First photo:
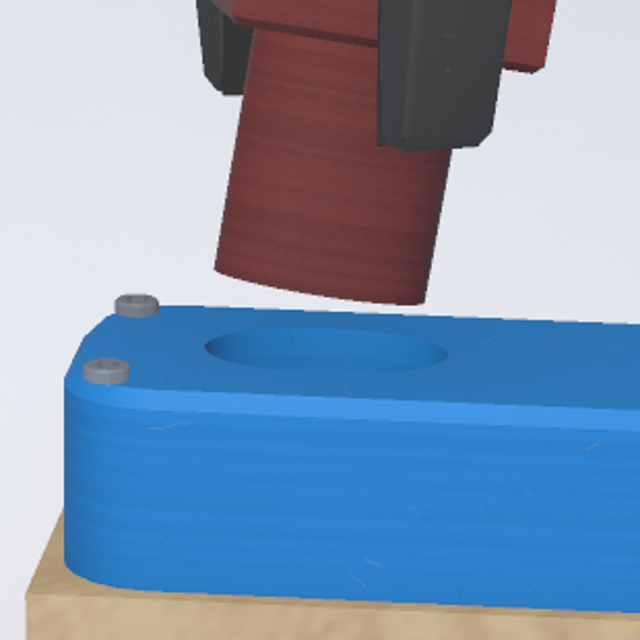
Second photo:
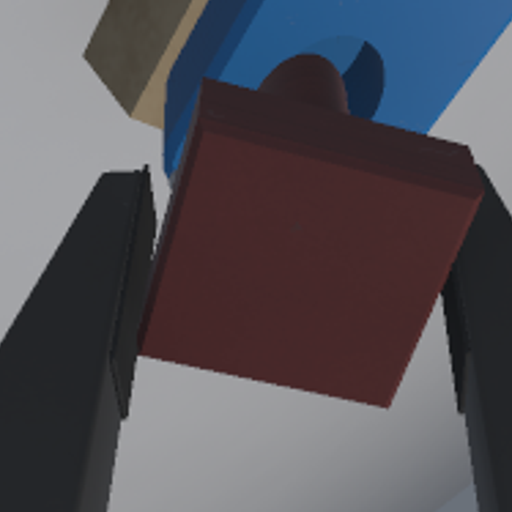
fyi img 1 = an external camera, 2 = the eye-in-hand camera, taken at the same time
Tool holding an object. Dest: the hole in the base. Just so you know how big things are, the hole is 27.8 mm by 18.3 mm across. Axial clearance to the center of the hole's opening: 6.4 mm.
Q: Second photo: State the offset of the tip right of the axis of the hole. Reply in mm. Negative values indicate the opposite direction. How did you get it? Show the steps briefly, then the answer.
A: Tip at (293, 125), hole at (318, 105)
Gap along the axis ≈ 6.4 mm
Pushed straight in, it lands at (291, 101)
Its miss has a component of 26.8 px left
Scale that way ≈ 6.25 px/mm
Offset = 26.8 / 6.25 = 4.3 mm
Answer: -4.3

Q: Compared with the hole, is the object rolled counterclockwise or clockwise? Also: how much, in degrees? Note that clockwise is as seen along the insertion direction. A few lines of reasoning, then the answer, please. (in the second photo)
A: Across its tip, its midline runs from (246, 113) to (340, 137)
Matched to the hole, that would run from (250, 105) to (336, 145)
So it's rolled about 11° counterclockwise
Answer: Counterclockwise, 11 deg

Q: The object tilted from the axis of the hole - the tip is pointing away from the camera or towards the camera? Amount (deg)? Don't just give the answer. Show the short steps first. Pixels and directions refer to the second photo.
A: Tip at (293, 125)
30 mm back along its center line: (298, 226)
If it were straight, that would be at (307, 258)
The difference has a component of 30.2 px towards the camera
At about 5.53 px/mm, that's 30.2 / 5.53 = 5.5 mm
Its tail end leans asin(5.5 / 30) = 11° that way, so its tip points away from the camera
Answer: Away, 11 deg

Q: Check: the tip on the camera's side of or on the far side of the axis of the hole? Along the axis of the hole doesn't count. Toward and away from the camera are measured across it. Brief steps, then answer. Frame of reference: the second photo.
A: The second photo: tip at (293, 125), hole at (318, 105)
The first photo: tip at (319, 285), hole at (326, 350)
Let g be the gap along the axis, d the offset away from the second photo's camera, and s the offset to the right in the second photo
s ≈ -4.3 mm
In the second photo it looks 2.5 mm out along the axis: 0.58 g + 0.81 d + 0.02 s = 2.5
In the first photo it looks 7.4 mm out along the axis: 0.96 g - 0.14 d - 0.24 s = 7.4
Solving: g = 6.4 mm, d = -1.4 mm
Answer: Camera's side

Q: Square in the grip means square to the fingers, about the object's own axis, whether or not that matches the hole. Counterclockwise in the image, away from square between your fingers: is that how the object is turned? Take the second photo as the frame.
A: No

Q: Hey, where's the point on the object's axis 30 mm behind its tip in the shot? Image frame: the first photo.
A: (365, 25)

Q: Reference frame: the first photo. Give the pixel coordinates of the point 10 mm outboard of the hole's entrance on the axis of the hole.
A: (328, 265)

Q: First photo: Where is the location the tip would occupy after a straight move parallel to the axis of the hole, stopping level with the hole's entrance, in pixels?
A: (318, 339)

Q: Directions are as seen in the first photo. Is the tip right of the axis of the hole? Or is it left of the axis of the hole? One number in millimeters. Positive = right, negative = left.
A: -0.9

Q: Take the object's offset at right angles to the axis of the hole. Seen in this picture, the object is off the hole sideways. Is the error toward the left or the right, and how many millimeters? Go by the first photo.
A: Toward the left, 0.9 mm
